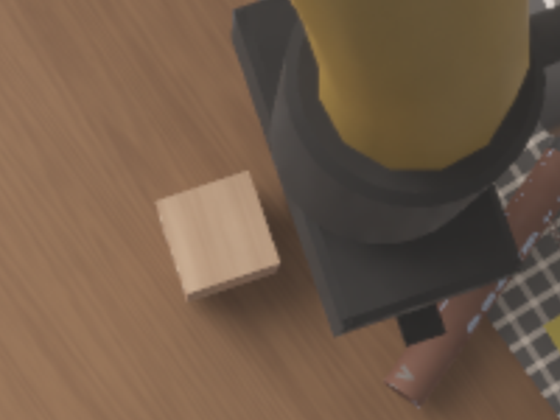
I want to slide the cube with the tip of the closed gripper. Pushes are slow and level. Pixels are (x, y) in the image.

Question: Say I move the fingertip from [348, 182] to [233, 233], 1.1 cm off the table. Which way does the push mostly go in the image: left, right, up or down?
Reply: left

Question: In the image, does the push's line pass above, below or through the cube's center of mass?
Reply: Through it

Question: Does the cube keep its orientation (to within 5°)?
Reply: Yes.
